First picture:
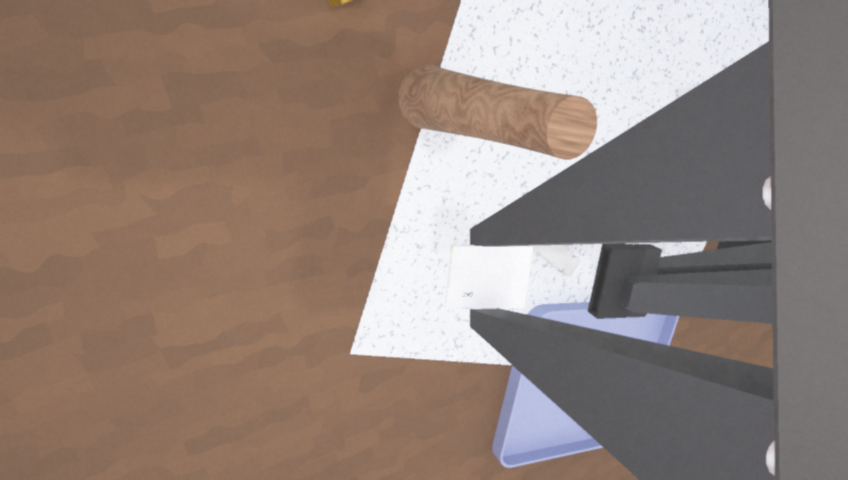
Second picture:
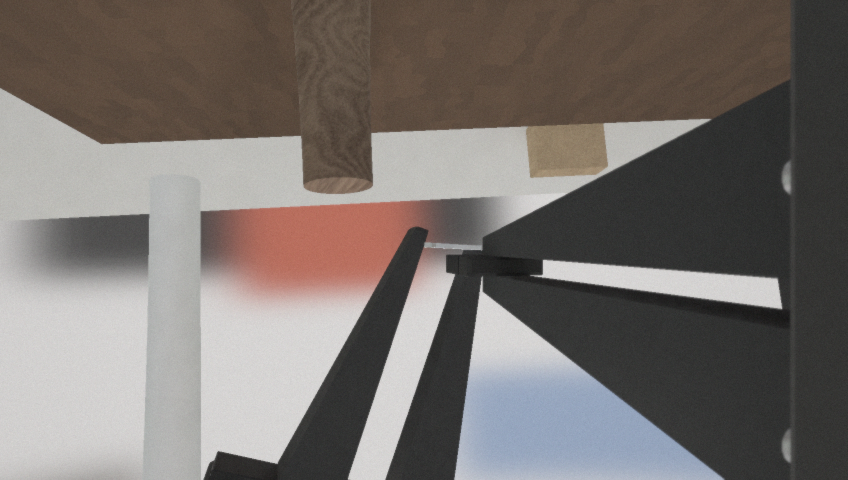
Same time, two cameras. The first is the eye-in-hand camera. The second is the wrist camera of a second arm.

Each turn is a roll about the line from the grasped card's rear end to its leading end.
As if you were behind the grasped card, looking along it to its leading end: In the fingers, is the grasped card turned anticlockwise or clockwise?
Clockwise

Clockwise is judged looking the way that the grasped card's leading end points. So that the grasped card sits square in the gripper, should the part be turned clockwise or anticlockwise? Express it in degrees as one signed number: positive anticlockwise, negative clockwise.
+16.1

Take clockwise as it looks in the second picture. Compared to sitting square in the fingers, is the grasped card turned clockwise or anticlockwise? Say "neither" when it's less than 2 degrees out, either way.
Anticlockwise
